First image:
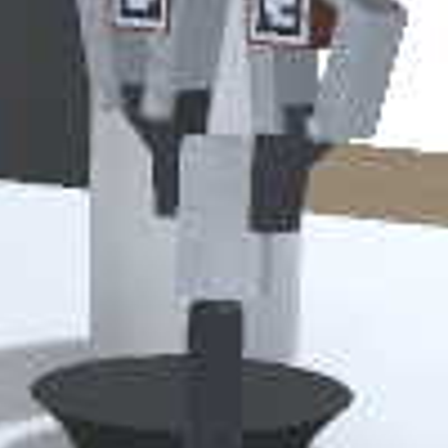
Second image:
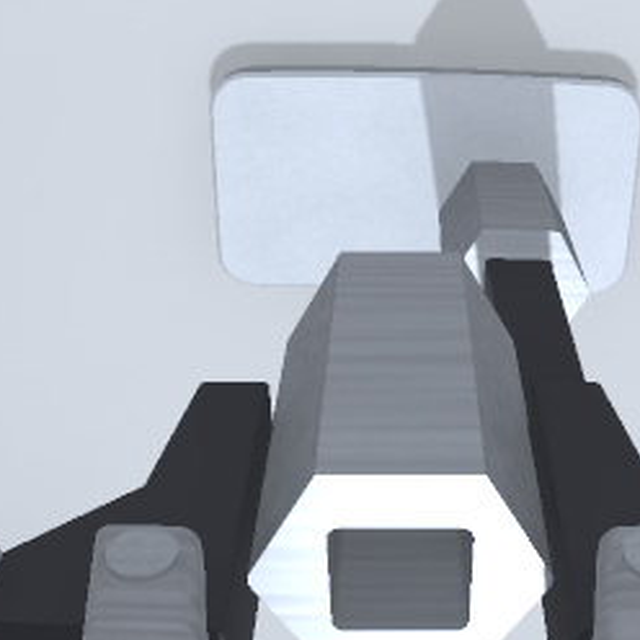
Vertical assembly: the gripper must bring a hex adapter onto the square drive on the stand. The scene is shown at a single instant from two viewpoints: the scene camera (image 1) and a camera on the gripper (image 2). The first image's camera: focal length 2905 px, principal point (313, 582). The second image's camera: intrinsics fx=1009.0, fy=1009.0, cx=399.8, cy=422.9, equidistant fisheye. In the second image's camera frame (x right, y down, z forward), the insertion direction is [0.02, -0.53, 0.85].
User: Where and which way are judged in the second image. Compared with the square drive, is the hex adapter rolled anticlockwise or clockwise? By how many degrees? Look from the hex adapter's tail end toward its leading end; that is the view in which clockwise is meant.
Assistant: 1° anticlockwise

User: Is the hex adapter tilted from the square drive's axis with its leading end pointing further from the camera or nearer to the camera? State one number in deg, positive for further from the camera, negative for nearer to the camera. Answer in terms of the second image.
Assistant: -3

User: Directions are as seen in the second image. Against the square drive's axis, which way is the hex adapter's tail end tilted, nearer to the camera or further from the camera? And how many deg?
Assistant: 3° further

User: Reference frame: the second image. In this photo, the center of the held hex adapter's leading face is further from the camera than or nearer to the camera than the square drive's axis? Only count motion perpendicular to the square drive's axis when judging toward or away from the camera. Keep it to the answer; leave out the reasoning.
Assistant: nearer
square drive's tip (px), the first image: (215, 300)
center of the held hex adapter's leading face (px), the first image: (222, 292)
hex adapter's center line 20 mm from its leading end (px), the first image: (226, 201)
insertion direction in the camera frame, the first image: [-0.03, 0.95, 0.30]
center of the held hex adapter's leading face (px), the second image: (400, 339)
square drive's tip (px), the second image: (548, 445)
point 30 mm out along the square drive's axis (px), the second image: (583, 635)
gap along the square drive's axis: 0.0065 m
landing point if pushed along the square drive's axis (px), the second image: (401, 310)
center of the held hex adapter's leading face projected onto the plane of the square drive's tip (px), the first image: (221, 322)
